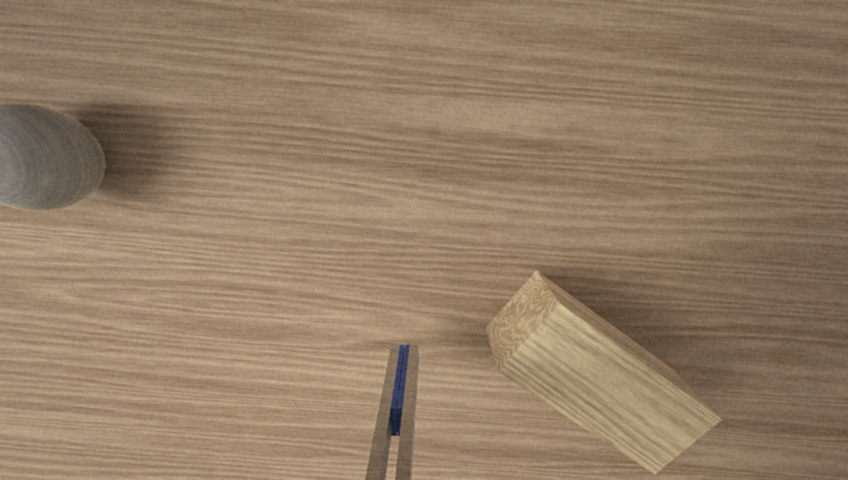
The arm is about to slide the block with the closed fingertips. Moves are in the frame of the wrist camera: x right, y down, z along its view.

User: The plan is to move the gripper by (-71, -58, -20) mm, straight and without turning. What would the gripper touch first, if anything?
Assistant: Nothing
